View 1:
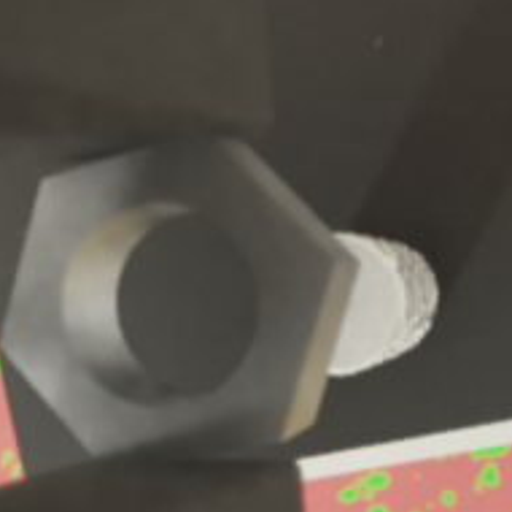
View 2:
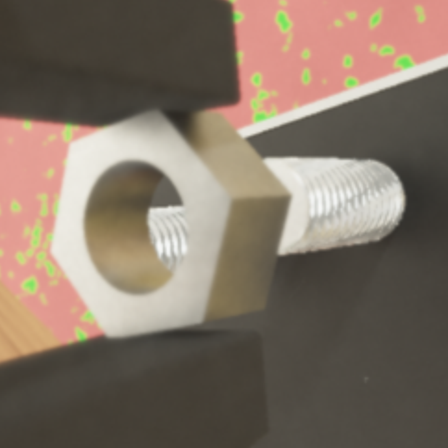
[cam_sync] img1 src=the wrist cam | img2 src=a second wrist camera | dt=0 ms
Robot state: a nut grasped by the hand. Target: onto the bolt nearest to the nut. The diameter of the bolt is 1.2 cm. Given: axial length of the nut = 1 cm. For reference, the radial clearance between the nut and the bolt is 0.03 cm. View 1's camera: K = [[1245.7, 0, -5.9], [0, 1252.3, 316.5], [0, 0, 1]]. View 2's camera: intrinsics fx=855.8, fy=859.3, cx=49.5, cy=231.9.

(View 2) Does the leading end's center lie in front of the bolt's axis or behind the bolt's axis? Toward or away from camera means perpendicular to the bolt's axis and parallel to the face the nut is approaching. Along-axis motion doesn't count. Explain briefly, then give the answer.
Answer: Leading end at (198, 221), bolt at (265, 207)
Gap along the axis ≈ 21.0 mm
Pushed straight on, it lands at (304, 213)
Its miss has a component of 38.7 px toward the viewer
Scale that way ≈ 7.47 px/mm
Offset = 38.7 / 7.47 = 5.2 mm
Answer: in front
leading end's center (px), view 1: (201, 302)
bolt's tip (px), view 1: (332, 304)
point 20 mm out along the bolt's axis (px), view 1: (280, 311)
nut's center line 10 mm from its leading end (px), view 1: (158, 305)
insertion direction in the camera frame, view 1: [0.42, -0.03, 0.91]
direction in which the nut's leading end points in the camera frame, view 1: [0.42, -0.03, 0.91]
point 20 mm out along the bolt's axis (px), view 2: (162, 214)
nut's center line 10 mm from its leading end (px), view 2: (133, 227)
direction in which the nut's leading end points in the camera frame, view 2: [0.72, -0.06, 0.69]
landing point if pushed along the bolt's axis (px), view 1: (268, 296)
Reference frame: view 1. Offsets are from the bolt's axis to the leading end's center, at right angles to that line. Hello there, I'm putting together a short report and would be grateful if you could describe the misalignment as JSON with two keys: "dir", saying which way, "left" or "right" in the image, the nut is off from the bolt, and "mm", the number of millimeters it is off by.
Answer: {"dir": "left", "mm": 5.2}
